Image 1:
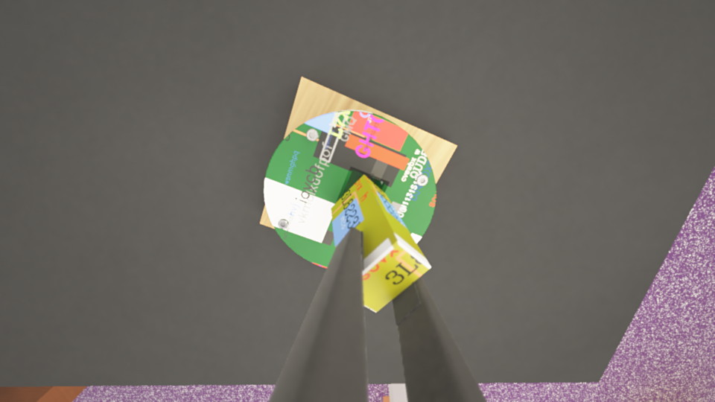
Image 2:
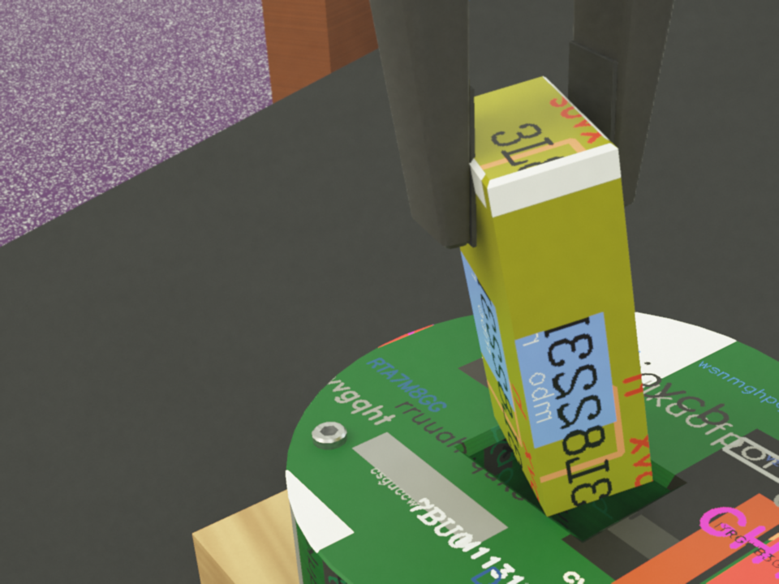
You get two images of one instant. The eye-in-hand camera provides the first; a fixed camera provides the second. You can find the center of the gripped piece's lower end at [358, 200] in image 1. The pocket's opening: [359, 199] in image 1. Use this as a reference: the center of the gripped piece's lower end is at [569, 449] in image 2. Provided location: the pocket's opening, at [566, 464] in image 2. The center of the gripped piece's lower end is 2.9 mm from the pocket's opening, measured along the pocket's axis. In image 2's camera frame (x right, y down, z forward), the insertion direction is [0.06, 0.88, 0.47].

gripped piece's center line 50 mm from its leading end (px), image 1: [376, 252]
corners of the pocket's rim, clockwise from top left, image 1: [352, 170], [385, 183], [365, 225], [334, 213]
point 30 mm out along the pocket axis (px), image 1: [358, 221]
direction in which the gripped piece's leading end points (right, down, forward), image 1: [-0.15, -0.44, 0.89]
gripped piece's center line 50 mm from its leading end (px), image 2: [533, 218]
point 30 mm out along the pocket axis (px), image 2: [570, 322]
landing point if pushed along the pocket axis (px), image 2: [569, 462]
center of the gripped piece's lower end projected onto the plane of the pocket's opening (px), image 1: [358, 198]
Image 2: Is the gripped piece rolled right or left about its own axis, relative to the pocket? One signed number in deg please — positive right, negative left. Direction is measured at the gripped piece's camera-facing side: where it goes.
-22
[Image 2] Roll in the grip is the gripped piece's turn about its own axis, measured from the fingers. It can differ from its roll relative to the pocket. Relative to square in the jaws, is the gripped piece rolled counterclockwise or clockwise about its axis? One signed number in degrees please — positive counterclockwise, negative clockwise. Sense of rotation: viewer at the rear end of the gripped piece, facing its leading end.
-9
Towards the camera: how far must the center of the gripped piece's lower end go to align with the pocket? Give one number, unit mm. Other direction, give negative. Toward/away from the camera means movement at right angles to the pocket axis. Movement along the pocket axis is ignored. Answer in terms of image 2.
0.5
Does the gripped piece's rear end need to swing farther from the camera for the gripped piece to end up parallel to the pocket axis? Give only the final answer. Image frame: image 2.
yes
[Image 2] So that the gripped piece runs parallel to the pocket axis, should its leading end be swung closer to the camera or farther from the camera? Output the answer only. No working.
closer
